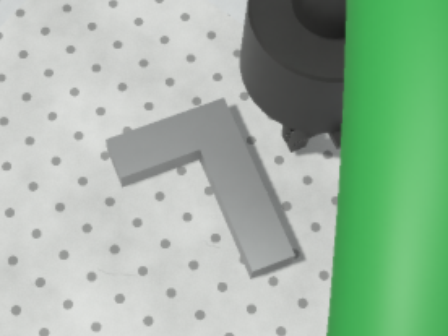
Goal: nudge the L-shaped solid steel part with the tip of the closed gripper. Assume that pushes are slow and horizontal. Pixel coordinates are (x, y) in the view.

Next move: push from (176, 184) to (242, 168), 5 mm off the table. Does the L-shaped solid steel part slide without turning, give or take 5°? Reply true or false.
true
